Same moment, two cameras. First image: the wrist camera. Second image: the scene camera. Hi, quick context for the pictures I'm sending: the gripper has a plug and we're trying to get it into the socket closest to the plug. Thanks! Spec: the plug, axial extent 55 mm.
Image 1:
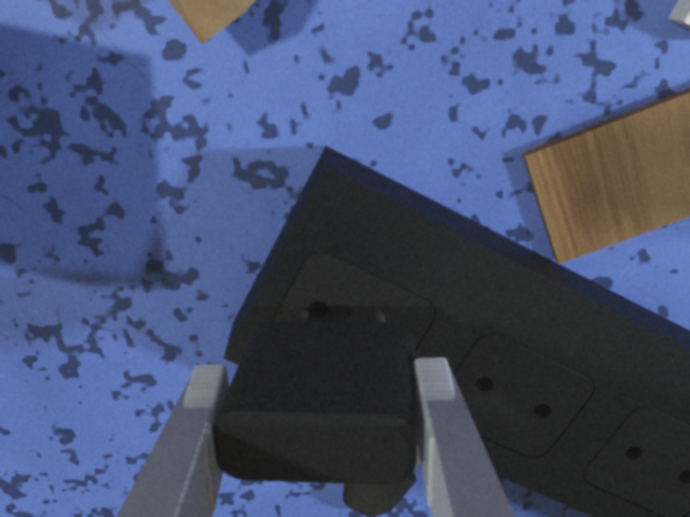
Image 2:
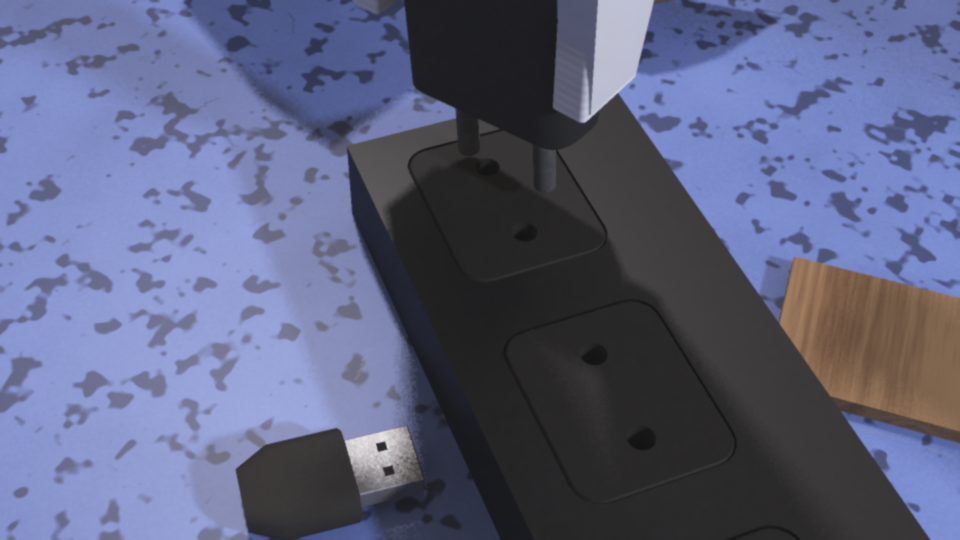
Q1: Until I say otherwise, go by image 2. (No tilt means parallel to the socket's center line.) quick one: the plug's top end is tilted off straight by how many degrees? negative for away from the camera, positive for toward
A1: -4°
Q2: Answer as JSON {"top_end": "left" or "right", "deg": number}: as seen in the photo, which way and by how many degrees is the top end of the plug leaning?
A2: {"top_end": "left", "deg": 4}
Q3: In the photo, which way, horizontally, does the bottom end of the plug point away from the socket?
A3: Right
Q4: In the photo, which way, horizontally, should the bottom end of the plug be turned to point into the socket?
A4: Left
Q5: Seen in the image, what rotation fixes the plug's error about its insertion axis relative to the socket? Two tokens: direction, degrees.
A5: clockwise 29
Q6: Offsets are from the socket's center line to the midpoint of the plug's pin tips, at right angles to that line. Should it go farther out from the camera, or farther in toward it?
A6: Farther in toward the camera, 5.1 mm.
